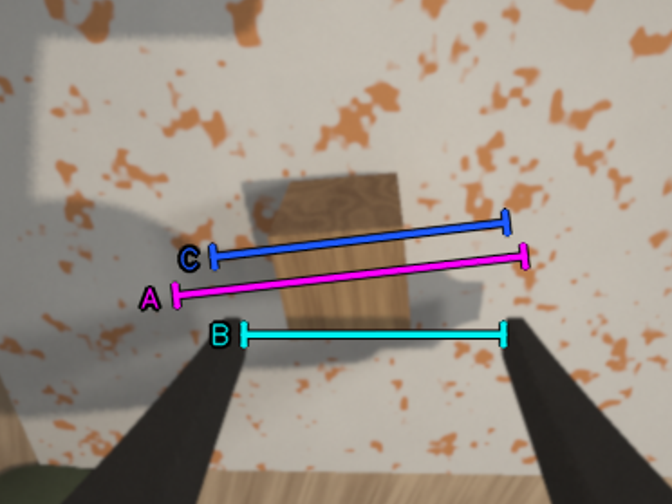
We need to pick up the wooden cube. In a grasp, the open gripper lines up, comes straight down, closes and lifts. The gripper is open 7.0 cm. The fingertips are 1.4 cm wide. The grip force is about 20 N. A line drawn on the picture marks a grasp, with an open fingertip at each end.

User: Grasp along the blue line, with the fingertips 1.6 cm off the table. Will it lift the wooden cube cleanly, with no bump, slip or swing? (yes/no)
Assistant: yes
